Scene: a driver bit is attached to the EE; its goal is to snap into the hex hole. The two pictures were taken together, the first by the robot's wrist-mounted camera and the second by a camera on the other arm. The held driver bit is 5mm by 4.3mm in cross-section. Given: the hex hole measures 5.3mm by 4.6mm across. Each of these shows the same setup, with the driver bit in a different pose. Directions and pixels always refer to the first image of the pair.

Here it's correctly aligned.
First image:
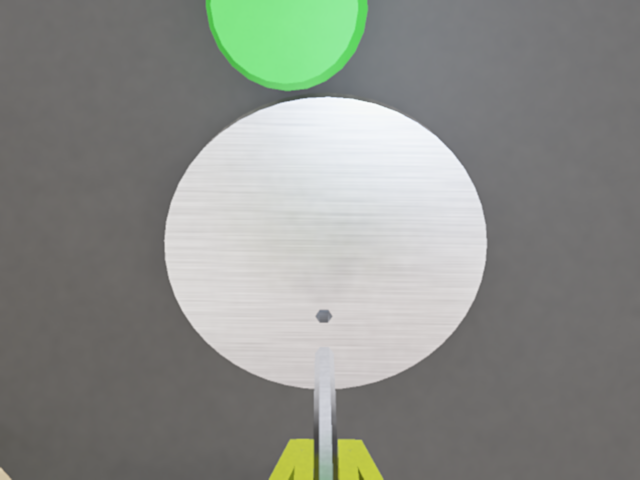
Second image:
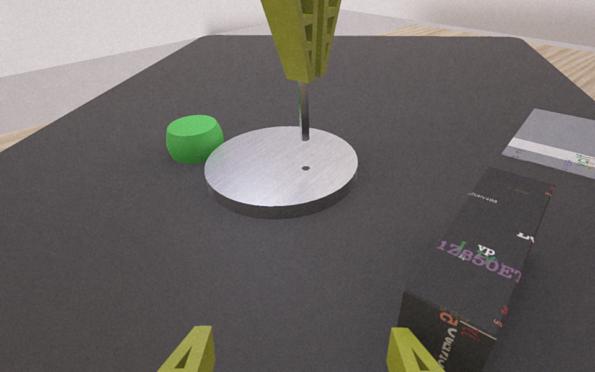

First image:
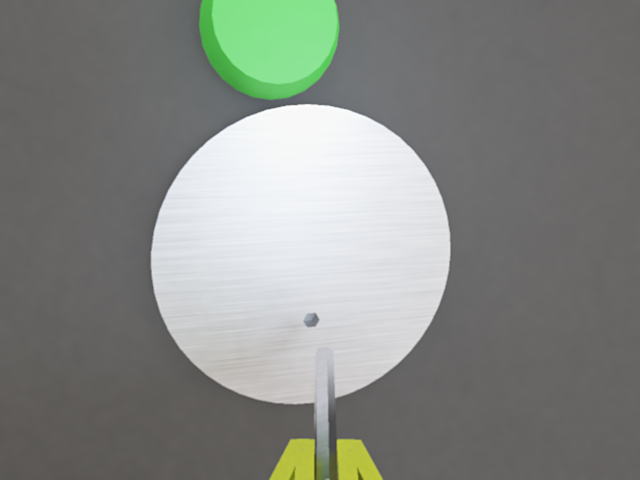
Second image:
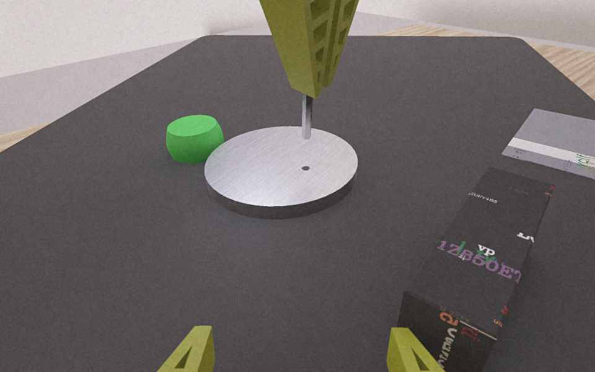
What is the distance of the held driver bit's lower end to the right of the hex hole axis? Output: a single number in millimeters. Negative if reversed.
-1.2
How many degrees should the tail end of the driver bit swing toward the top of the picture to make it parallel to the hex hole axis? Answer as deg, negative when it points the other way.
+13
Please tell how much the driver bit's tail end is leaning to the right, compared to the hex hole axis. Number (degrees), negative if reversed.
-13
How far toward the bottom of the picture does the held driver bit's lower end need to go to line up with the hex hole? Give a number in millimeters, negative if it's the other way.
-1.9
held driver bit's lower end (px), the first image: (324, 353)
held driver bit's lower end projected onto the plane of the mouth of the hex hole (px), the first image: (307, 326)

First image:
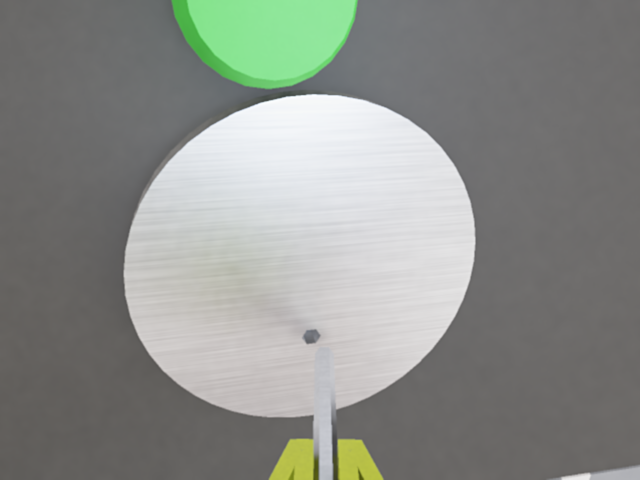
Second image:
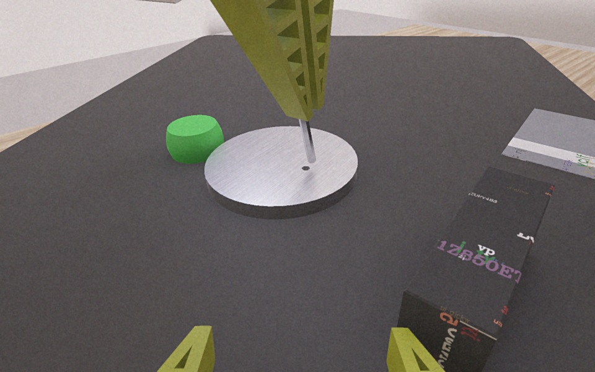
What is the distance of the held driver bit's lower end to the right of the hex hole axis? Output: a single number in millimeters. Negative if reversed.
+1.6
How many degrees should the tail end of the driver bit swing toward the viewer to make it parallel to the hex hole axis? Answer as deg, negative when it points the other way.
-4
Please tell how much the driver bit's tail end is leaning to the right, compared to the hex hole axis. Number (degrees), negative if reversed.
-13
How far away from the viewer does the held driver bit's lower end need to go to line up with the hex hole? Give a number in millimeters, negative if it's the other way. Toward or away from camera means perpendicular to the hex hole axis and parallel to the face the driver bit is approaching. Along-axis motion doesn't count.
-3.3
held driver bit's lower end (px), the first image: (324, 353)
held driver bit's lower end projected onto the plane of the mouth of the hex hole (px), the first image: (320, 343)

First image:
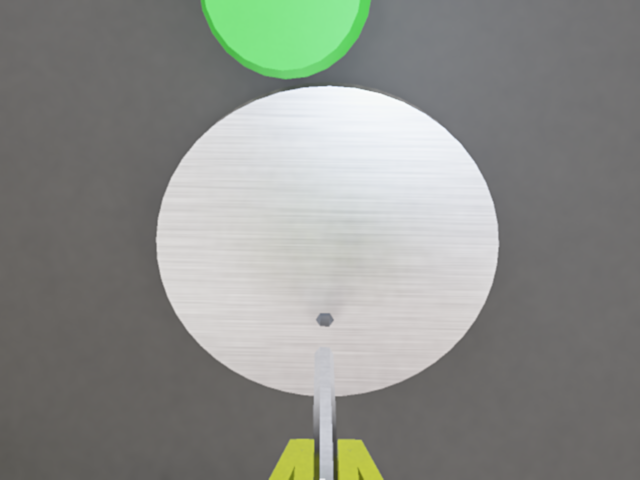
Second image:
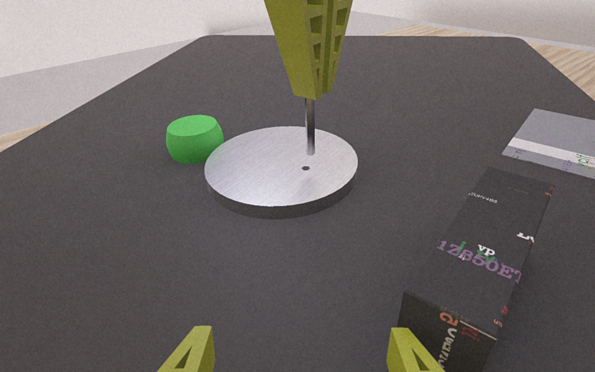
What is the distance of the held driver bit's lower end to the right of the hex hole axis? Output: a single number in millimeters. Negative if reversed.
-0.1
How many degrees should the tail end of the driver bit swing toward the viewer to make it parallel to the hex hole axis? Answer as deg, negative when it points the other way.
0
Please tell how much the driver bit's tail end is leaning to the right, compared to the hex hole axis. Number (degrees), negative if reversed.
+1
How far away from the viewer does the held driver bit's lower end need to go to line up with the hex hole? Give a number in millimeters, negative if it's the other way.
-3.6
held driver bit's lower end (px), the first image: (324, 353)
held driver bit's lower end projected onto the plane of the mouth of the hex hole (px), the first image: (324, 330)

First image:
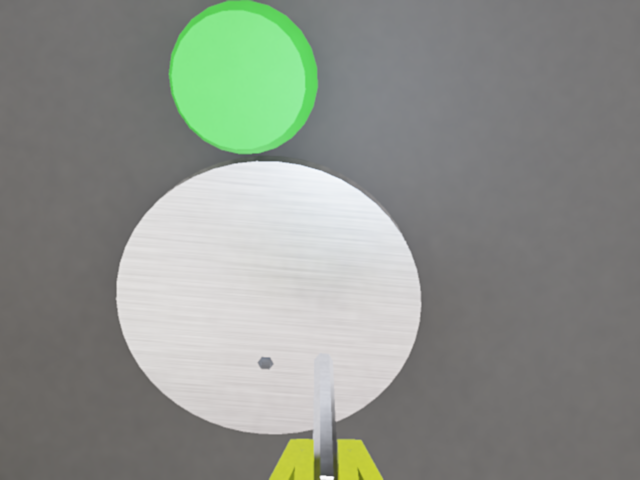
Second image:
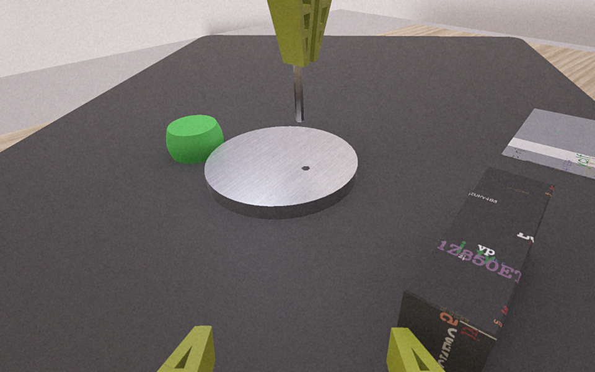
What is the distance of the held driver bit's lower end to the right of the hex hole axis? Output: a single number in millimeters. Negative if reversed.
+16.5
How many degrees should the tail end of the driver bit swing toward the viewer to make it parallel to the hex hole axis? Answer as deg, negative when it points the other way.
0
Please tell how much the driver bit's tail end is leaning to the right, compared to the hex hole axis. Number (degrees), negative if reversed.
0
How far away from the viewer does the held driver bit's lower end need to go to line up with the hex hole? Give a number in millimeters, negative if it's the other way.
+15.3
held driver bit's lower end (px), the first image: (323, 359)
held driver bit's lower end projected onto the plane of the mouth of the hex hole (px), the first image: (322, 323)

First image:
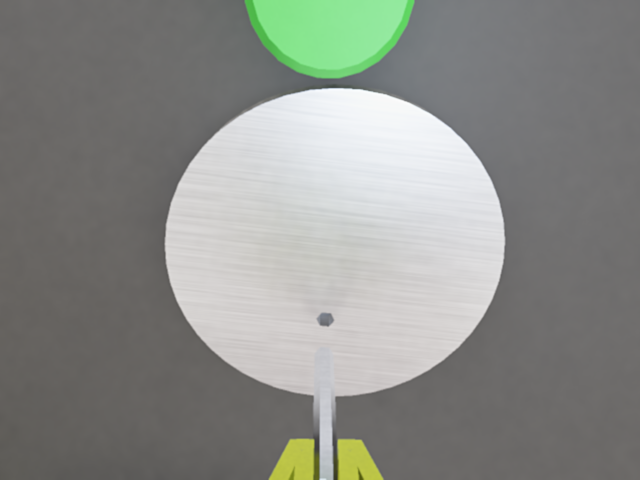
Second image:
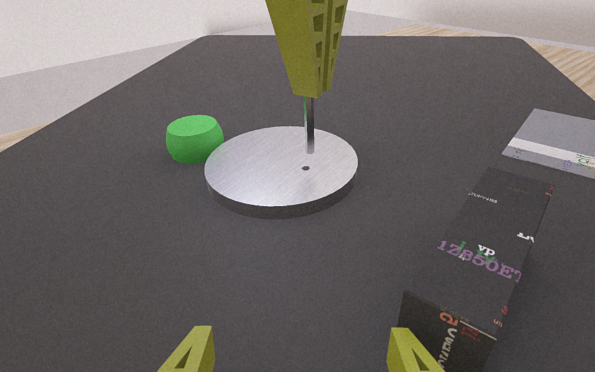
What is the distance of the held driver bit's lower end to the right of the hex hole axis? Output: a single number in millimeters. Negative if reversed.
-0.5
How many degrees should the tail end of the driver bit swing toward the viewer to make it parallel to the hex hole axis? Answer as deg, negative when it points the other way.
0
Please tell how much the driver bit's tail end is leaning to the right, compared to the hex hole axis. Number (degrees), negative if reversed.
0
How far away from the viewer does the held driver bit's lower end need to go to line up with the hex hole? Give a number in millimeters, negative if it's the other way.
-3.2
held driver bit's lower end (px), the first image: (324, 353)
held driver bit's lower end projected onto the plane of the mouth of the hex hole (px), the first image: (323, 329)
